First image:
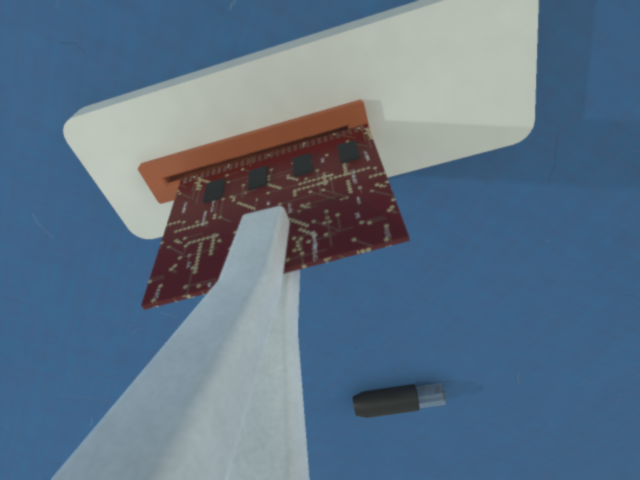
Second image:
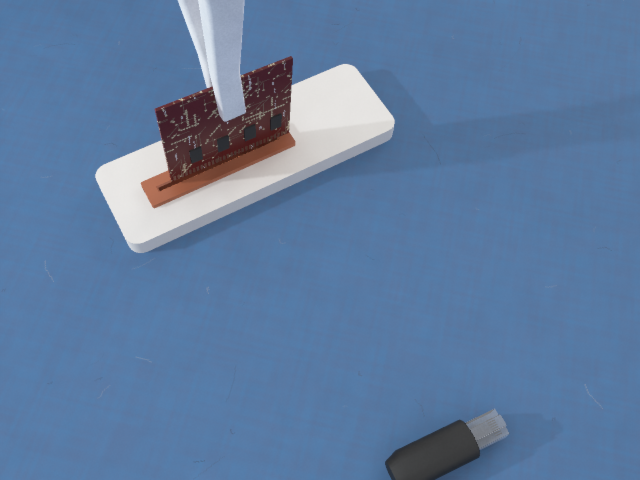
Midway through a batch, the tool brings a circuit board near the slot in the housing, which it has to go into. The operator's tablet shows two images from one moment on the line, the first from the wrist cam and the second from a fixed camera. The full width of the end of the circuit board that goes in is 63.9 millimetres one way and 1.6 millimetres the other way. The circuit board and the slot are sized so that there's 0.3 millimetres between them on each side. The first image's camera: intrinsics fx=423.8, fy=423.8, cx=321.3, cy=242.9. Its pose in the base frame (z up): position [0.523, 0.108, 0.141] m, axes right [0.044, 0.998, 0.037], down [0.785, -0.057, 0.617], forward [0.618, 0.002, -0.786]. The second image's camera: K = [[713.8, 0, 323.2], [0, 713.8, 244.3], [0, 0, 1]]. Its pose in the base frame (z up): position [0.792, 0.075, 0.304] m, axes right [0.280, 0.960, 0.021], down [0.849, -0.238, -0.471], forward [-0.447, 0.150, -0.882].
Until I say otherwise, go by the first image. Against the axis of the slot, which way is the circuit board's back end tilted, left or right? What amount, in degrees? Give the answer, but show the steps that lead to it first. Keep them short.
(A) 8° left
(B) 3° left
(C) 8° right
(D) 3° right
Leading end at [272, 153]
20 mm back along its center line: [272, 187]
If it were straight, that would be at [268, 184]
The difference has a component of 3.7 px right
At about 3.48 px/mm, that's 3.7 / 3.48 = 1.1 mm
Its back end leans asin(1.1 / 20) = 3° that way, so its leading end points left
Answer: D
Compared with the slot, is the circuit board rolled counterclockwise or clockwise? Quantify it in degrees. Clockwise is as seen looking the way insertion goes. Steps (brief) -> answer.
Across its leading end, its midline runs from [185, 179] to [364, 126]
Matched to the slot, that would run from [185, 179] to [364, 126]
So it's rolled about 0°
Answer: 0°
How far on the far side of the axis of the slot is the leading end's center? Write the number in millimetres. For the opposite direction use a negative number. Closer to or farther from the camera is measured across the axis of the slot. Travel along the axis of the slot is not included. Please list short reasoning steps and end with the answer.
The first image: leading end at [272, 153], slot at [254, 156]
The second image: leading end at [231, 155], slot at [219, 162]
Let g be the gap along the axis, d the offset away from the first image's camera, and s the offset to the right in the first image
s ≈ 5.7 mm
In the first image it looks -2.3 mm out along the axis: 0.46 g + 0.89 d - 0.04 s = -2.3
In the second image it looks 2.1 mm out along the axis: 0.58 g - 0.8 d - 0.17 s = 2.1
Solving: g = 1.2 mm, d = -3.0 mm
Answer: -3.0
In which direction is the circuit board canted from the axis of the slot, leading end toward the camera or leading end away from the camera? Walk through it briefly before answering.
If it were straight, the circuit board would be seen about 26° from end-on
It's seen about 29° from end-on
Its back end leans 29 - 26 = 3° away from the camera, so its leading end points toward the camera
Answer: toward
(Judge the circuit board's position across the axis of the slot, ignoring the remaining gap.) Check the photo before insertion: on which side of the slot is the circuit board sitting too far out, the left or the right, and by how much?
The right, 5.7 mm
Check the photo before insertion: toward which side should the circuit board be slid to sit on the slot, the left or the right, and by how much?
The left, 5.7 mm
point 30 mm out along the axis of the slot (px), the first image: [244, 206]
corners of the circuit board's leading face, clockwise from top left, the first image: [184, 177], [363, 124], [364, 128], [186, 181]
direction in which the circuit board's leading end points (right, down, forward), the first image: [-0.08, -0.65, 0.75]
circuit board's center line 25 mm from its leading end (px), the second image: [228, 125]
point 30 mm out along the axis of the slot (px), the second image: [212, 124]
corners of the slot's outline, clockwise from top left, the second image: [159, 186], [275, 135], [277, 138], [160, 189]
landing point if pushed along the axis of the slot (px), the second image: [231, 157]
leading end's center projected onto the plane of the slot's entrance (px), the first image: [272, 151]
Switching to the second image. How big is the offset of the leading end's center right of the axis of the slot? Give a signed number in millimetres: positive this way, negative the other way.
+6.2
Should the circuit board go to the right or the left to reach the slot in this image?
The left
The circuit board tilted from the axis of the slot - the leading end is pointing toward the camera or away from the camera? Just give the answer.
away
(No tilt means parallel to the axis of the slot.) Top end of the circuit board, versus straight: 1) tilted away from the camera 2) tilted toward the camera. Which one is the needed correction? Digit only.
1
